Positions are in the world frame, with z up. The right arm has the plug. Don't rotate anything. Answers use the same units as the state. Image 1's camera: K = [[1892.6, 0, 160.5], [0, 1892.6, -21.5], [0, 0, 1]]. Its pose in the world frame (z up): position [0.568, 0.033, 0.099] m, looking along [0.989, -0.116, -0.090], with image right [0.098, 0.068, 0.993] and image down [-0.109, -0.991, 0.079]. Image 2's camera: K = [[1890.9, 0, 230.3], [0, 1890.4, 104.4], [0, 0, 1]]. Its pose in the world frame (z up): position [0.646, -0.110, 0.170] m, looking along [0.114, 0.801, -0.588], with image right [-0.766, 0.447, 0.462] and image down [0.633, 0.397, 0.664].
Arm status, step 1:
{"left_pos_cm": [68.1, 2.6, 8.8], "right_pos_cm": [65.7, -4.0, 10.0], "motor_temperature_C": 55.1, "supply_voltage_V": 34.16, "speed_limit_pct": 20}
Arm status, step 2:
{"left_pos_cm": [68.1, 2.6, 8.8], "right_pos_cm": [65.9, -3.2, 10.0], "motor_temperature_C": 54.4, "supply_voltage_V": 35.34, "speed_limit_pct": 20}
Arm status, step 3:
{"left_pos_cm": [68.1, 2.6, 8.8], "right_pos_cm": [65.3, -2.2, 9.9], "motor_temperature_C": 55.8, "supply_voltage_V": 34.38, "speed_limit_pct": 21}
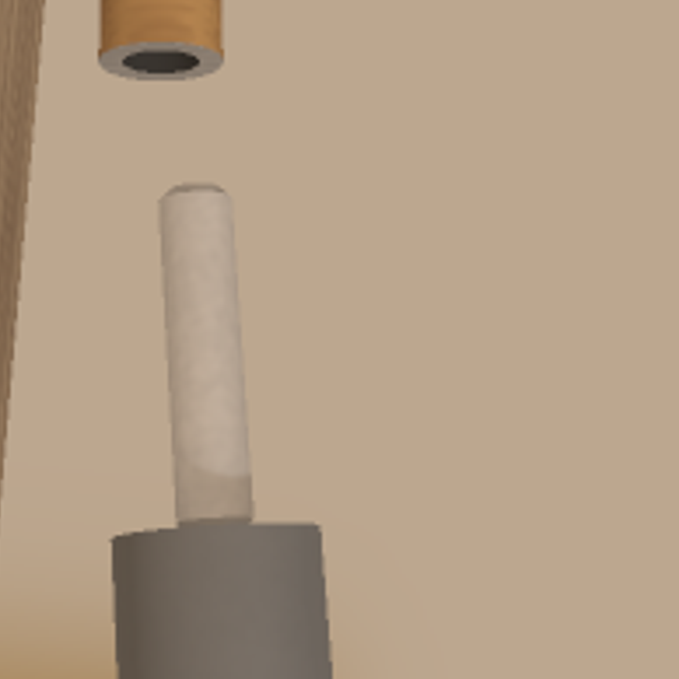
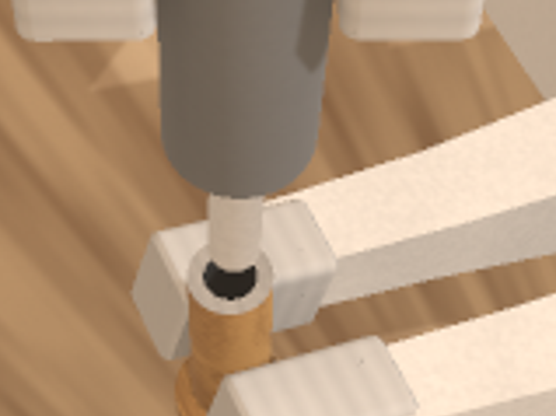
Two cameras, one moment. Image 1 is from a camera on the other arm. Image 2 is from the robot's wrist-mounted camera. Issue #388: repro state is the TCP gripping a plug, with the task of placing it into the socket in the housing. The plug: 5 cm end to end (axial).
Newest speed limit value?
21%
